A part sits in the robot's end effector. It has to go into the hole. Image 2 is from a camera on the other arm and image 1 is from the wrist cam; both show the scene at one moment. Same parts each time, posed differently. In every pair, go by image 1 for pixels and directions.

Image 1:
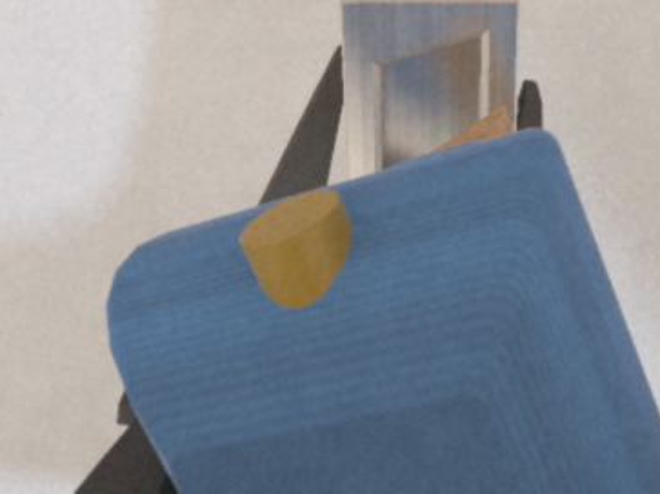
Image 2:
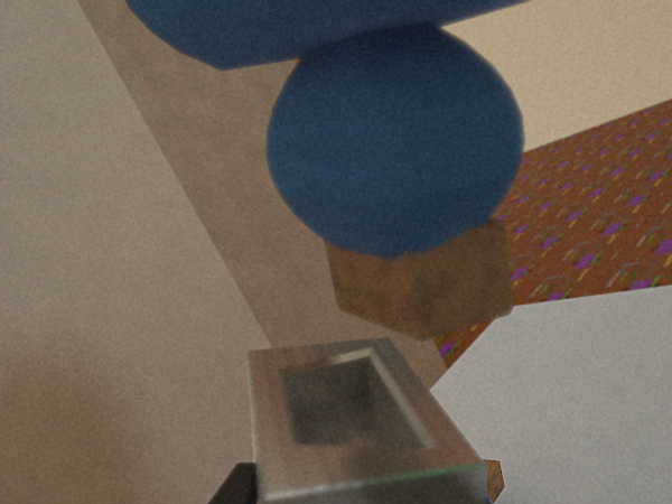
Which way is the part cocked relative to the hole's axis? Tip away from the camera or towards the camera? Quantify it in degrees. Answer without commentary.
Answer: Away, 0.9 degrees
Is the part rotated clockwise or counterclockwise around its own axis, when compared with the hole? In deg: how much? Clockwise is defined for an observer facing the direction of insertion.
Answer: Counterclockwise, 21.2 degrees
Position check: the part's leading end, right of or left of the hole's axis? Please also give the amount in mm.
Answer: Right, 8.7 mm
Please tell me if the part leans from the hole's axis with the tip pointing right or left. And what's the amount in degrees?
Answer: Right, 9.7 degrees
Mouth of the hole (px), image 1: (430, 132)
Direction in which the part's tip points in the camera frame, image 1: [0.17, -0.33, 0.93]

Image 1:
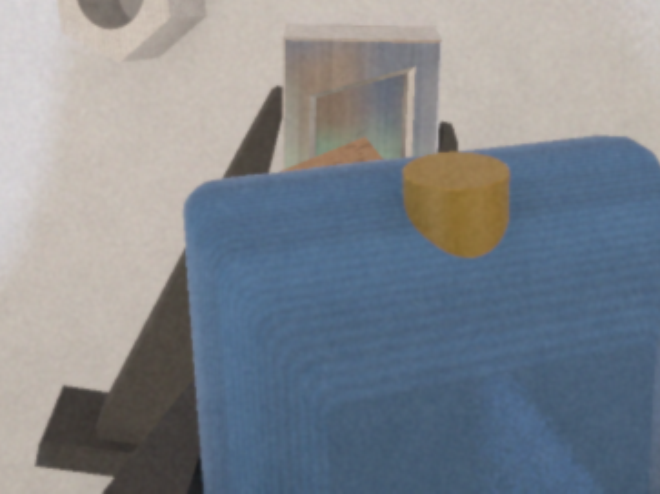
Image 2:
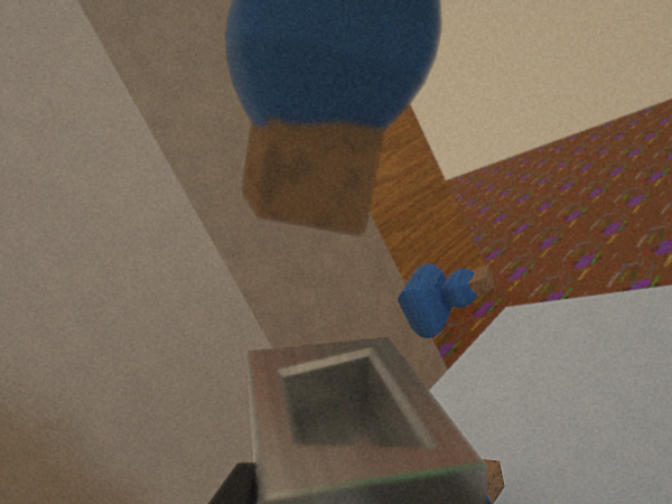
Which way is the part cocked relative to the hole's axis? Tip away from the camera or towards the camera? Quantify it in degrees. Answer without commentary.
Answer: Towards, 0.6 degrees
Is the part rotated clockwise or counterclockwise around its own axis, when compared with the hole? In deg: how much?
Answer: Counterclockwise, 3.0 degrees
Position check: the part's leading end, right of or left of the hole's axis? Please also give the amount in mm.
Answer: Left, 5.9 mm
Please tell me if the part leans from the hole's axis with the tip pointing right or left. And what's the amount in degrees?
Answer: Left, 11.6 degrees
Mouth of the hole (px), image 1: (360, 160)
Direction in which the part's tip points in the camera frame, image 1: [-0.31, -0.23, 0.92]

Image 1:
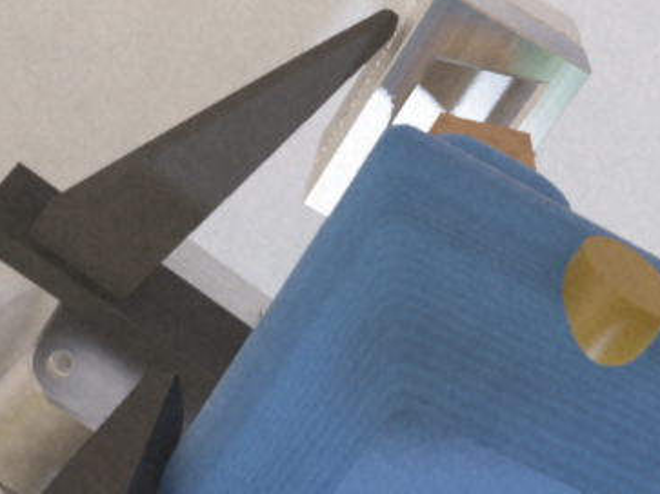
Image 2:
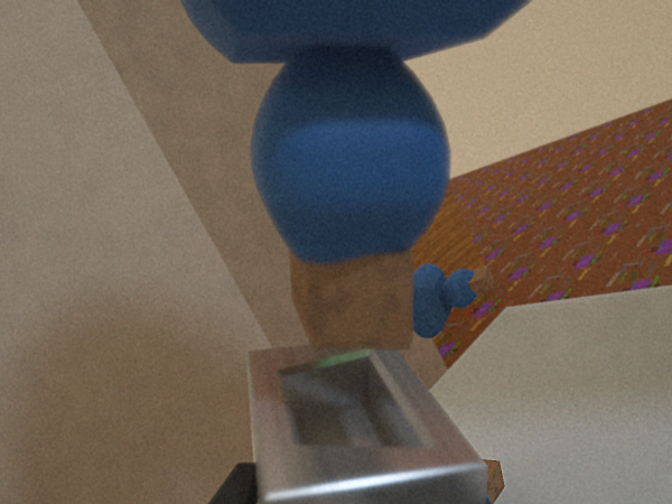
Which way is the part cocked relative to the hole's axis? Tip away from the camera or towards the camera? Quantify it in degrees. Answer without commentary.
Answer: Towards, 0.1 degrees
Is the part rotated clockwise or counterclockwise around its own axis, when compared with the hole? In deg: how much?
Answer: 0.0 degrees
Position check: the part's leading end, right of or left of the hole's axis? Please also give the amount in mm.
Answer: Right, 0.2 mm
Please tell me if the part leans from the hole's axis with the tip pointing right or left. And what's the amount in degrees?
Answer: Left, 0.2 degrees
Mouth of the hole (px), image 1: (442, 141)
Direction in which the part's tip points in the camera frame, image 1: [0.02, -0.38, 0.92]

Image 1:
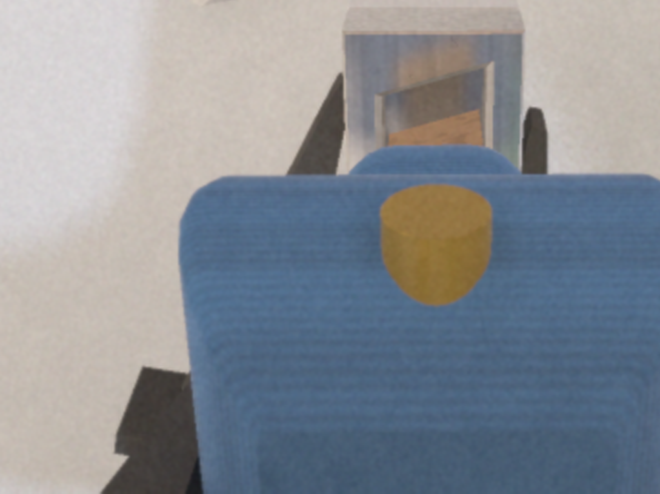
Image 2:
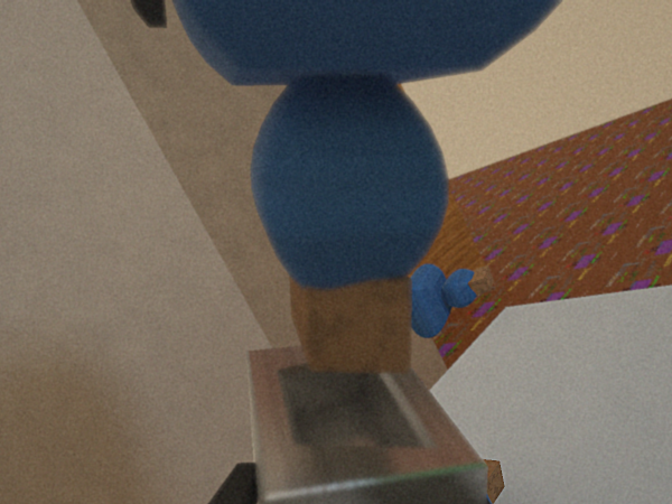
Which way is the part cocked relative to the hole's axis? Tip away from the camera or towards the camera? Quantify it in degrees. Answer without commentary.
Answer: 0.0 degrees
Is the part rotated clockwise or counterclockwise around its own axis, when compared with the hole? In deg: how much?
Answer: 0.0 degrees
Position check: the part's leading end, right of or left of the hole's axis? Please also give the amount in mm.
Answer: 0.0 mm
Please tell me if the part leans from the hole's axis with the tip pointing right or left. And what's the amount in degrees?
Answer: Left, 0.3 degrees
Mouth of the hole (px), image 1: (433, 165)
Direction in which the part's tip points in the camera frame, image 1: [0.00, -0.34, 0.94]
